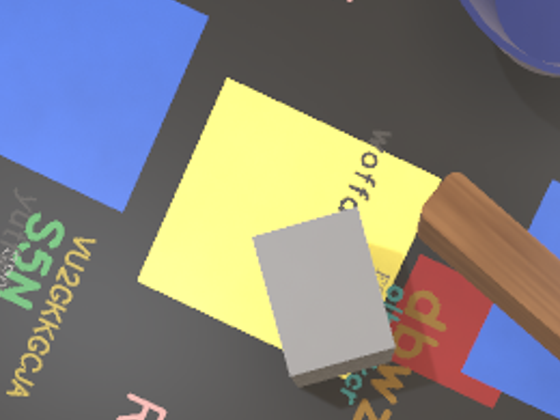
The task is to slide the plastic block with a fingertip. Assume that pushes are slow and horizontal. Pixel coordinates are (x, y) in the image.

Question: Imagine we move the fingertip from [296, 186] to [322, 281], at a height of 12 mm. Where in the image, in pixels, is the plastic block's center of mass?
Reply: [325, 303]

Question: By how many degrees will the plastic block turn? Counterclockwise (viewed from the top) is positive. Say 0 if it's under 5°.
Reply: 0
